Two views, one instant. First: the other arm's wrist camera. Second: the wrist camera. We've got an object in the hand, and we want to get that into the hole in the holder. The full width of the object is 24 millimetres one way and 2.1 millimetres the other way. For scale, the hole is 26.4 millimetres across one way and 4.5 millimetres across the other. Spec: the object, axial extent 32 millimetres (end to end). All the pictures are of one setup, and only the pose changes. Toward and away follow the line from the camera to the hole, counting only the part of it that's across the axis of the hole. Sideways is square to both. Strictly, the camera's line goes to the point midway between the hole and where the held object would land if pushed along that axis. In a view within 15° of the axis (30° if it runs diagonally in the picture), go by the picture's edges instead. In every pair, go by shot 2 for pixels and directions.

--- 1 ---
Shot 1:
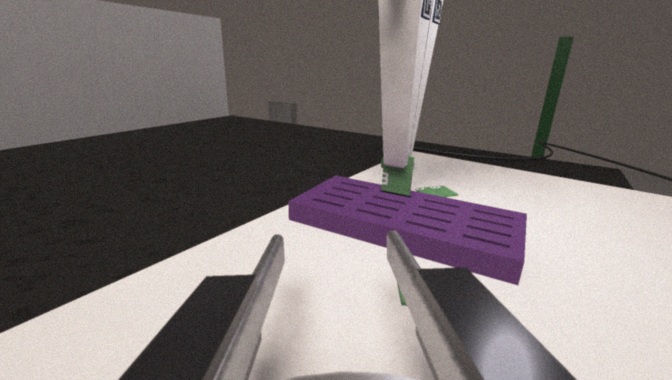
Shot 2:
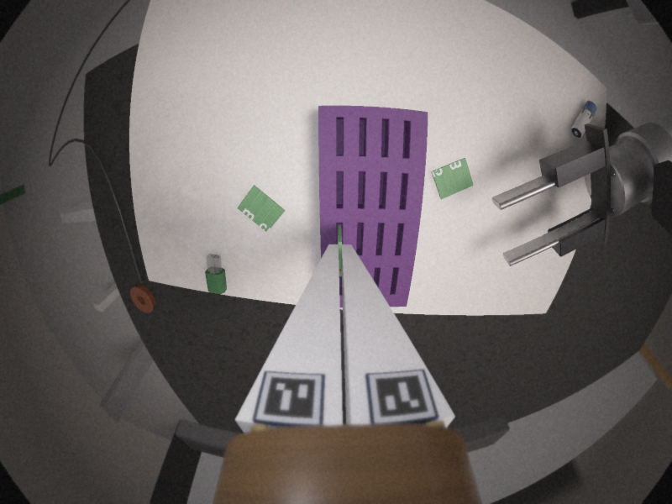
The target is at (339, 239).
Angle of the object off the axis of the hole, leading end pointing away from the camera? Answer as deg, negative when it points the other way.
0

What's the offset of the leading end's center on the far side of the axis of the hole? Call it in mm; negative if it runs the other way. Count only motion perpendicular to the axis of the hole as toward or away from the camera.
0.0

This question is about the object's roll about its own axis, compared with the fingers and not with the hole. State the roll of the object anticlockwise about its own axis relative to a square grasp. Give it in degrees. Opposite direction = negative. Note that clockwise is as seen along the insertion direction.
0

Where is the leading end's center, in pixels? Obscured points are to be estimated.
(339, 240)

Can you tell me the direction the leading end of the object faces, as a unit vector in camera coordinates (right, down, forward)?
[0.00, -0.43, 0.90]

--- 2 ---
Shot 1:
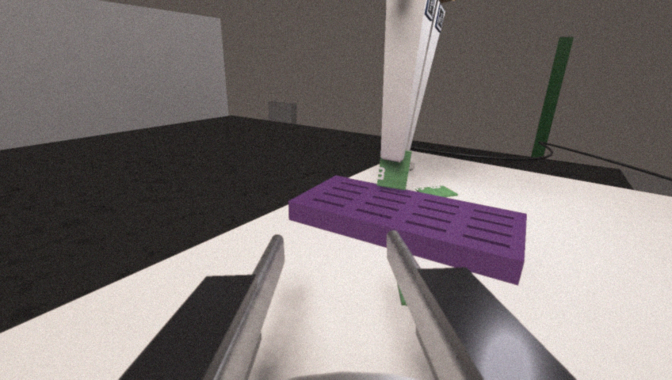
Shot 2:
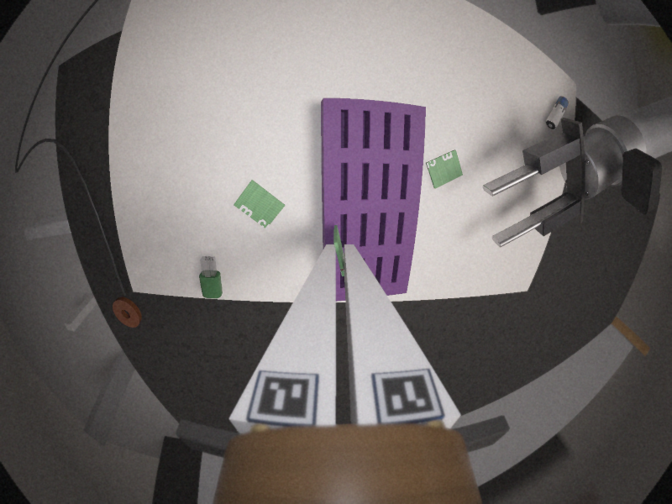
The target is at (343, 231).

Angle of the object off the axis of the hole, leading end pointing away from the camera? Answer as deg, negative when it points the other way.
+4

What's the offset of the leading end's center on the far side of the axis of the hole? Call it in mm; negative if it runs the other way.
+3.3

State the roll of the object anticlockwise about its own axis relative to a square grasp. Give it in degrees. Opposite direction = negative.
+12

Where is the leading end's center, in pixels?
(339, 240)

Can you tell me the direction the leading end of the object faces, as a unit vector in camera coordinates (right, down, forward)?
[0.00, -0.43, 0.90]

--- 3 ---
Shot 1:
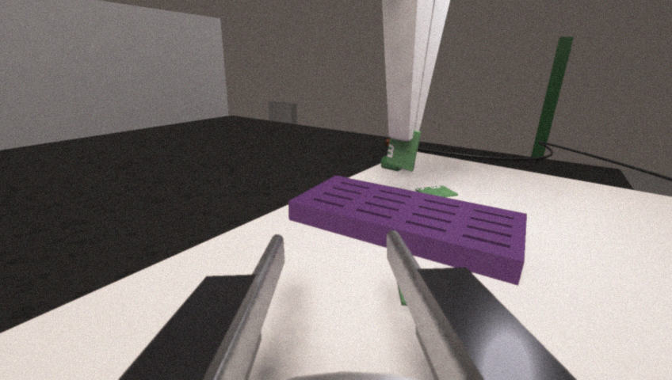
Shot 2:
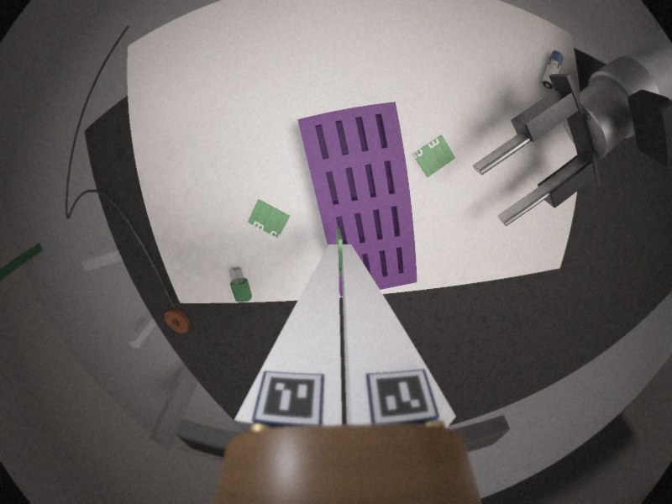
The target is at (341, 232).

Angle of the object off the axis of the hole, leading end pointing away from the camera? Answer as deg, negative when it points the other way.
+6

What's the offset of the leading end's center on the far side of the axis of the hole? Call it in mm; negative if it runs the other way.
+0.5

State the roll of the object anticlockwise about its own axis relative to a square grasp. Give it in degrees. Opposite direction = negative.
0

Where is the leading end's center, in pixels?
(337, 243)

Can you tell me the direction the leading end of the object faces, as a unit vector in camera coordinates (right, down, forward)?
[-0.04, -0.33, 0.94]

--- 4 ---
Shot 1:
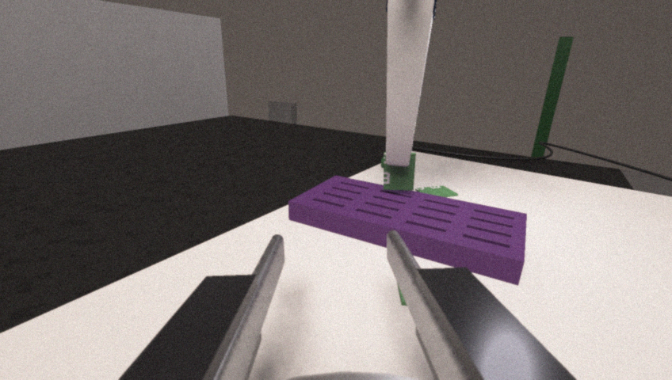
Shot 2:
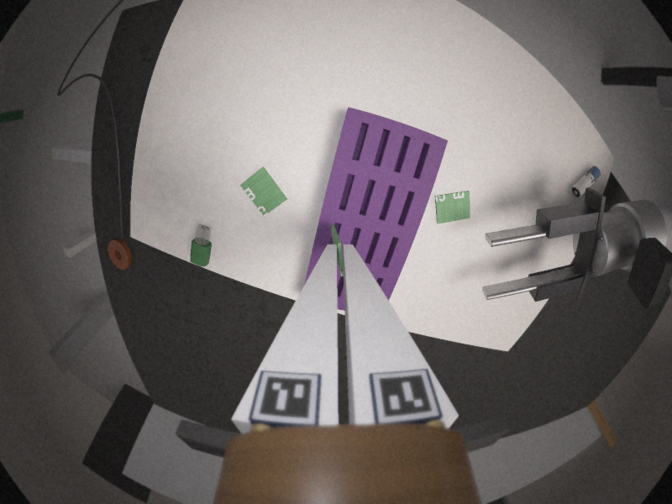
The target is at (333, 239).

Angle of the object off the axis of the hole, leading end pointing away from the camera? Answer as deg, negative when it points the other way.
-2

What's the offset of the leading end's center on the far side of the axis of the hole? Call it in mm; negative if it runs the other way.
-2.0

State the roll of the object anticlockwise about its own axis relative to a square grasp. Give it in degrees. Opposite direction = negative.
+6

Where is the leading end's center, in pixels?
(334, 239)

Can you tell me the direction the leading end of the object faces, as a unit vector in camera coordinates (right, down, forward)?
[-0.14, -0.46, 0.88]
